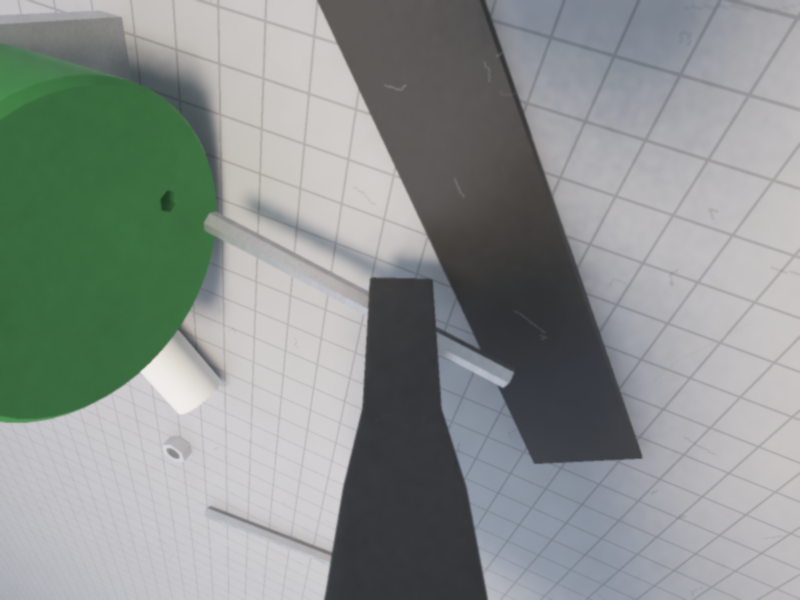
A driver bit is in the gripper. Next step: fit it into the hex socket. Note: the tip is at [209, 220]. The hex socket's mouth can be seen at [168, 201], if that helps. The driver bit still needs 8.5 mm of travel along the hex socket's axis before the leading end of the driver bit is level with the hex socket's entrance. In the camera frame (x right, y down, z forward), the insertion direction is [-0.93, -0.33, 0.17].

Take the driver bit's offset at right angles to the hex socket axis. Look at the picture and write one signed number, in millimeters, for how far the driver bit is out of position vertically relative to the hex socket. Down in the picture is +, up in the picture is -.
+1 mm

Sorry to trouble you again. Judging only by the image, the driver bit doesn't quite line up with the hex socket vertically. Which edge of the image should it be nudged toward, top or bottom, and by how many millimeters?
Top, 1 mm

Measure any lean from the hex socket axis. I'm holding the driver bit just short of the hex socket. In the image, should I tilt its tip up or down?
Down

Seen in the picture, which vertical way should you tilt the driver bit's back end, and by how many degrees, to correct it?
Up, 8°

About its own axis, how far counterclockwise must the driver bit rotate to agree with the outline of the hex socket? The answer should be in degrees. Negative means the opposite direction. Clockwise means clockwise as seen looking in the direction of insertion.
-15

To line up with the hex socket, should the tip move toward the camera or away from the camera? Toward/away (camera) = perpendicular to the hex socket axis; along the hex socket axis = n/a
Toward

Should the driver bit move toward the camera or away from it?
toward

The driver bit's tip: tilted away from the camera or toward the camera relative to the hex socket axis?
Toward

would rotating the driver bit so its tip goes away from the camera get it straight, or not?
yes

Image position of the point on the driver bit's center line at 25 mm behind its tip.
[309, 272]

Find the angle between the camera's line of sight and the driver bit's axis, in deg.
63

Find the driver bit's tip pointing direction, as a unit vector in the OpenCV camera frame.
[-0.89, -0.46, 0.05]

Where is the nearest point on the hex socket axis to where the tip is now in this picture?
[202, 213]

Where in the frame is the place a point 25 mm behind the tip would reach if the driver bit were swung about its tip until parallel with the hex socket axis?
[311, 256]
